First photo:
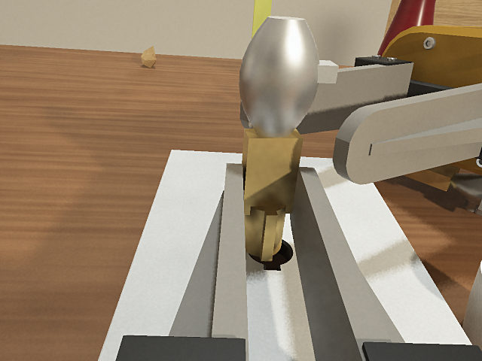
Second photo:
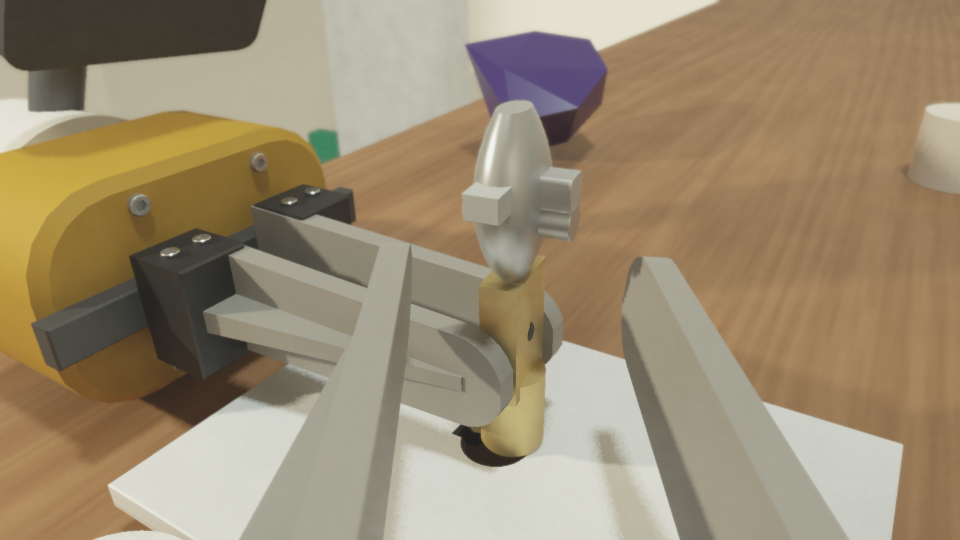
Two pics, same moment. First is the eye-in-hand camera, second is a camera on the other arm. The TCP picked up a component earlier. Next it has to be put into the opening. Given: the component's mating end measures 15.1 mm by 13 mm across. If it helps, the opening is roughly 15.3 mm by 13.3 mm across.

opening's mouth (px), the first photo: (270, 250)
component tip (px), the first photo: (260, 244)
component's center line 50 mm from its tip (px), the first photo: (277, 93)
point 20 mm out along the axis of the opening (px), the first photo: (276, 196)
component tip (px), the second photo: (512, 436)
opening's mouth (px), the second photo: (496, 441)
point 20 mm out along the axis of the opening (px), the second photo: (495, 361)
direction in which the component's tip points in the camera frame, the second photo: [0.01, 0.89, 0.46]
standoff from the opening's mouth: 0.2 mm
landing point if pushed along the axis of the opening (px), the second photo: (512, 437)
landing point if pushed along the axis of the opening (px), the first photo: (260, 245)

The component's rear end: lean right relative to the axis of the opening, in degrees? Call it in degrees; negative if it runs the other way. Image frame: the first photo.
0.1

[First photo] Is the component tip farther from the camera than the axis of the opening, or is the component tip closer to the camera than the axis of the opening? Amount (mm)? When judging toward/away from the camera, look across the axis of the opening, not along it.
farther, 1.8 mm

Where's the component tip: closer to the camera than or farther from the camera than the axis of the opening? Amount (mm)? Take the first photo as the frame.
farther, 1.8 mm

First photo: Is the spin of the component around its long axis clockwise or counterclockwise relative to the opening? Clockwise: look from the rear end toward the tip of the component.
counterclockwise

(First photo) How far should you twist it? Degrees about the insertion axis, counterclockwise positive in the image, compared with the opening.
-8.6

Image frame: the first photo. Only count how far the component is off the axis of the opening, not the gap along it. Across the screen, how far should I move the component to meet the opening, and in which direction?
3.2 mm to the right

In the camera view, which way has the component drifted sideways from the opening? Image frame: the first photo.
To the left

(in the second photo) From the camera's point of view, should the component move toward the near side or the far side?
Toward the near side.
